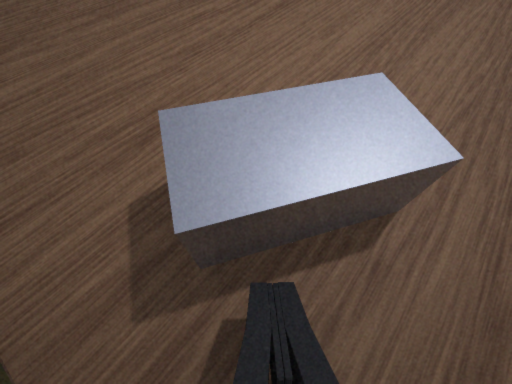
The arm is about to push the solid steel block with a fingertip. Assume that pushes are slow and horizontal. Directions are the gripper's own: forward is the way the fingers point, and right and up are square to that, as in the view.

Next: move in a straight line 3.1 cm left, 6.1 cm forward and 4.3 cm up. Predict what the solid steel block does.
It slides, and turns clockwise by about 45° (seen from above).
